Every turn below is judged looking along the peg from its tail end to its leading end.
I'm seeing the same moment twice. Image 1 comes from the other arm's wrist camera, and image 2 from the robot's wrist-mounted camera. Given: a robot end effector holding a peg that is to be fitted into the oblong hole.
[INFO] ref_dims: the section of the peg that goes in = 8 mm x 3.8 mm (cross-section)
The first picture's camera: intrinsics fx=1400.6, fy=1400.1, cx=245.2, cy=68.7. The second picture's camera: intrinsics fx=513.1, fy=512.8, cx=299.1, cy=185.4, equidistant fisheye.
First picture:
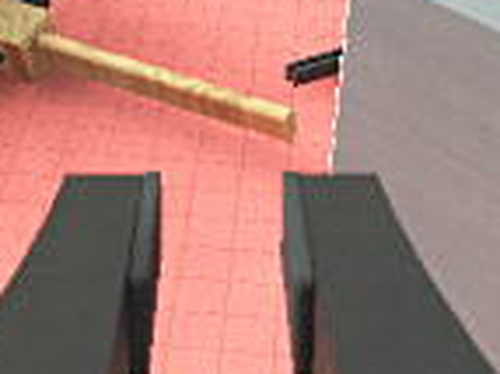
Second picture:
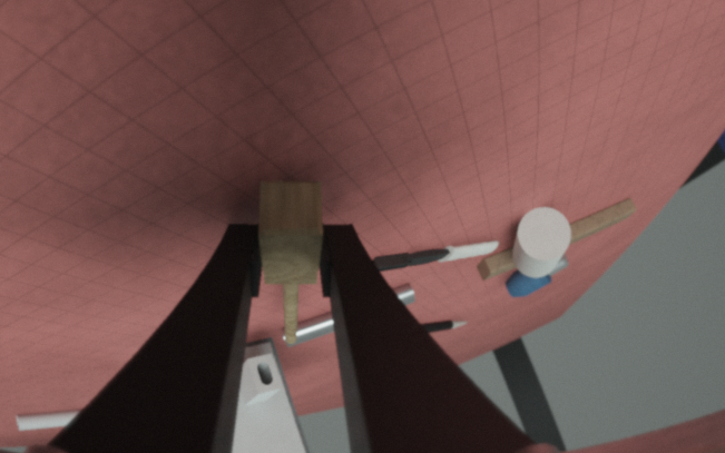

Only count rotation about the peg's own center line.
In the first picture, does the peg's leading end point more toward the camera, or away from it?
toward
